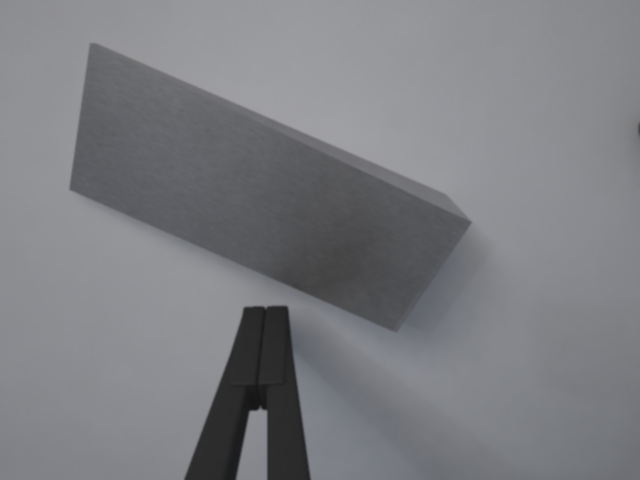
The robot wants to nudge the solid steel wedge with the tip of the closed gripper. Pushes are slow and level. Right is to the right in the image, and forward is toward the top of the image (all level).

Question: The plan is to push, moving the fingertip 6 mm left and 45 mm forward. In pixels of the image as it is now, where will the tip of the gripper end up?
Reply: [240, 213]

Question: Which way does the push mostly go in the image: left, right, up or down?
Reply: up

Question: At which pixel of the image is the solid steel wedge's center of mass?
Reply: [306, 215]

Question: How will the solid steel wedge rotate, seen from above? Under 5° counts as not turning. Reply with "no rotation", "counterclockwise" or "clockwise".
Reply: clockwise

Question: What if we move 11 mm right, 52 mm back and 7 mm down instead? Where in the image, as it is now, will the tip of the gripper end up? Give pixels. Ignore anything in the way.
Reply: [299, 395]
